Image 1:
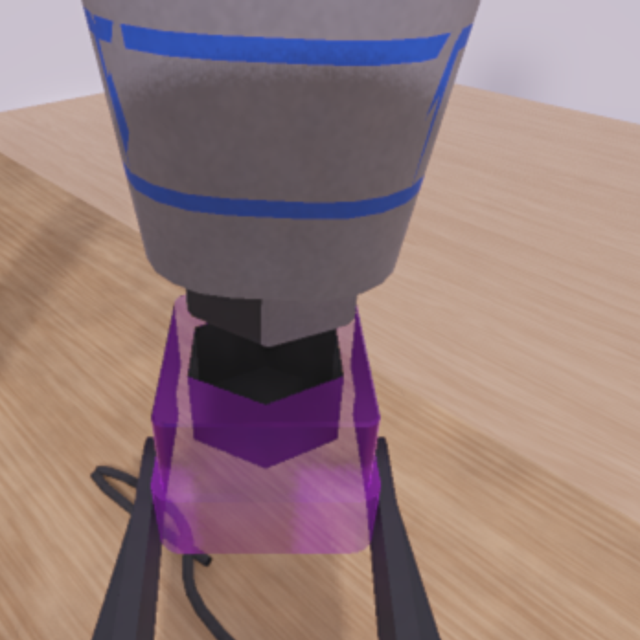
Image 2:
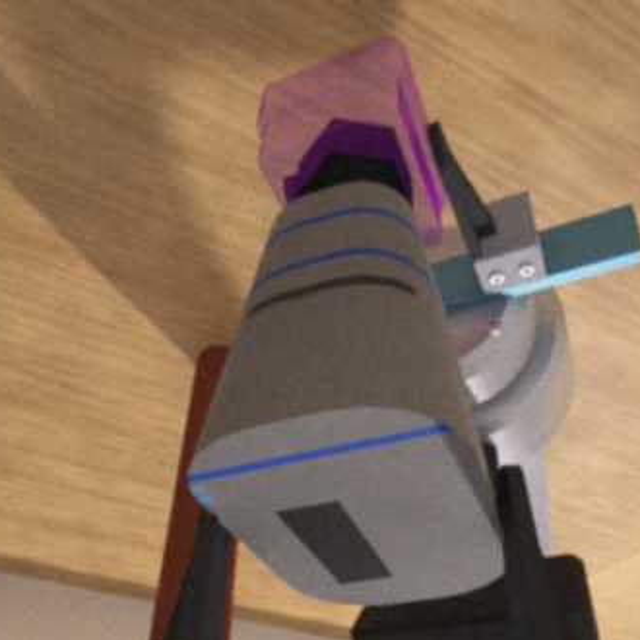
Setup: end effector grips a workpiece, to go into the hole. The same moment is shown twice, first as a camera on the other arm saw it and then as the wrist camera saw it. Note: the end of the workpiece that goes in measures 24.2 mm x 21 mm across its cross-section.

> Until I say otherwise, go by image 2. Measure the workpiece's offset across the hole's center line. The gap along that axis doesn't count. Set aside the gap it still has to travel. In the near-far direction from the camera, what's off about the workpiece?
It's too far from the camera.

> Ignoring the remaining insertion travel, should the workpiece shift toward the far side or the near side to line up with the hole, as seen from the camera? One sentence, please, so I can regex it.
It should shift toward the near side.

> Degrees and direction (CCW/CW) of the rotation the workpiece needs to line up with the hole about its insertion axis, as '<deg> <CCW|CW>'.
3.3 CCW

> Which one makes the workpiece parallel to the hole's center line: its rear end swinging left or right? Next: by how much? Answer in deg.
1.8° left

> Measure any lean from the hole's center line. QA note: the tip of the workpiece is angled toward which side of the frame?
Left
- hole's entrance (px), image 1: [265, 350]
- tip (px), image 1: [272, 296]
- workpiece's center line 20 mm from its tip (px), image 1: [278, 138]
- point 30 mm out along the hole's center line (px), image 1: [265, 130]
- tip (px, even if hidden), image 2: [360, 239]
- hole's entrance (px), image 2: [354, 204]
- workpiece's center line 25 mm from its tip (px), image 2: [362, 329]
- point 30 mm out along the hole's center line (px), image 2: [350, 305]
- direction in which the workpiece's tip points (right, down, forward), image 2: [-0.01, -0.84, 0.55]
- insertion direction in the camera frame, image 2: [0.02, -0.83, 0.55]
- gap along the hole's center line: 9.7 mm
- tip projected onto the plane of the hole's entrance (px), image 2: [361, 209]
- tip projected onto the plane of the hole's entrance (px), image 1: [272, 357]

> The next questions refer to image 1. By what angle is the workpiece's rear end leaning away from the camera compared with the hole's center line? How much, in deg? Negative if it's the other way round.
-1.0
